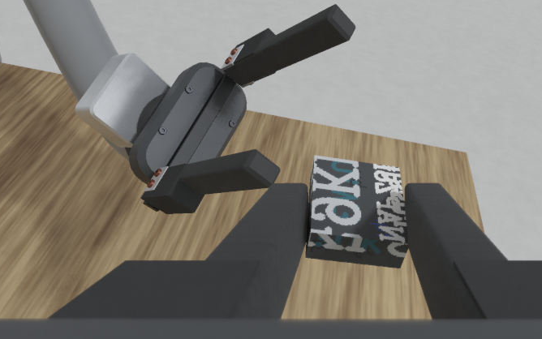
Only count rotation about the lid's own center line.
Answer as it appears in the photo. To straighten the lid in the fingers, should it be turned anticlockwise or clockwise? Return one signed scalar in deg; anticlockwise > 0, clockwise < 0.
12
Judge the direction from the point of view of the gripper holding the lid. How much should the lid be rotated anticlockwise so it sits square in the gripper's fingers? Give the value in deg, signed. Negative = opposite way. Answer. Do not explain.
12
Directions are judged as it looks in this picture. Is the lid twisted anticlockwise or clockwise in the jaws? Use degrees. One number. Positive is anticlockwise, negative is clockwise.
-12
